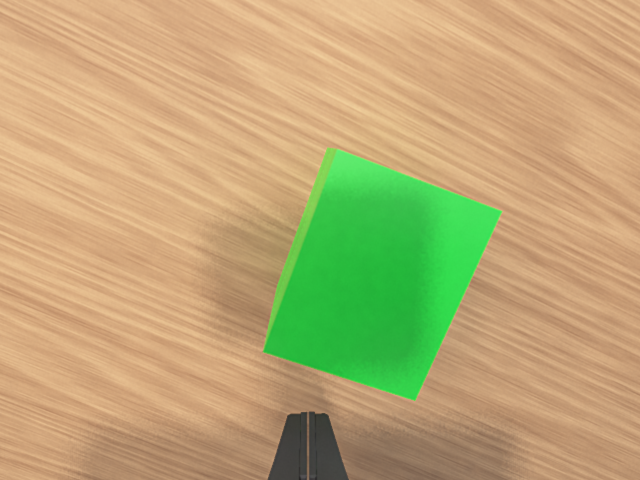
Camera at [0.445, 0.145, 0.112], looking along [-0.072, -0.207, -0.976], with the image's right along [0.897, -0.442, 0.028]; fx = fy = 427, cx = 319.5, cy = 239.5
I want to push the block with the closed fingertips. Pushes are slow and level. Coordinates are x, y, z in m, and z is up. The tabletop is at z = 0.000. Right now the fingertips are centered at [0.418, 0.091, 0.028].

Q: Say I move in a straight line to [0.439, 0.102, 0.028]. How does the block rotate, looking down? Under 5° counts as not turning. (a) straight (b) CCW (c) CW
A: b

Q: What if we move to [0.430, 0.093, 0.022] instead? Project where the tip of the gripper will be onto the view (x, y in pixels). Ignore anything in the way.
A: [351, 378]
